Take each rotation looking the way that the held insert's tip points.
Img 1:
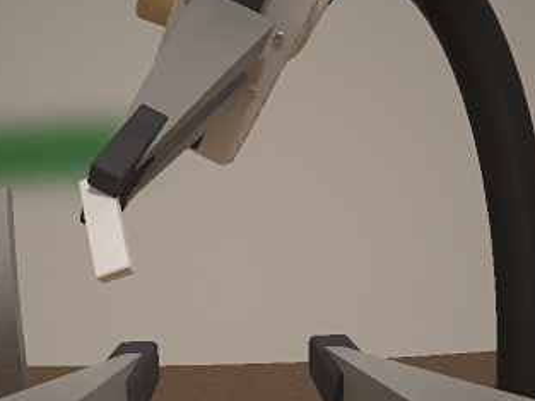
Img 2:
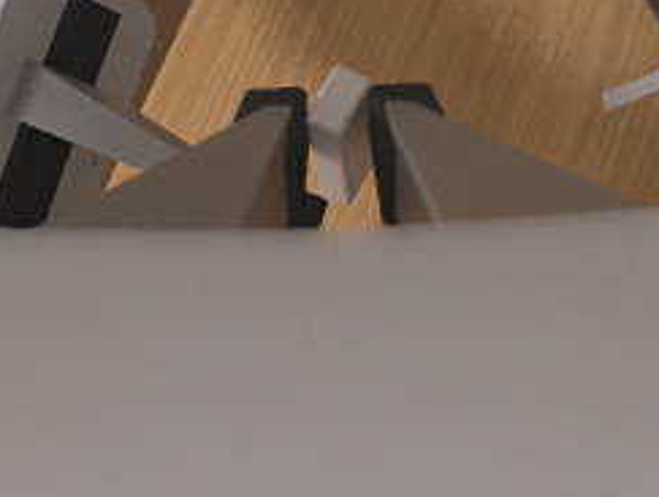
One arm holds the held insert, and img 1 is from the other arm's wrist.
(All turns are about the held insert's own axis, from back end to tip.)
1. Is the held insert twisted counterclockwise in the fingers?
No

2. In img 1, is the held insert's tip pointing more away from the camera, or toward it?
Toward

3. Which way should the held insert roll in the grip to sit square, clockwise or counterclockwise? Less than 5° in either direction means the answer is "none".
Counterclockwise
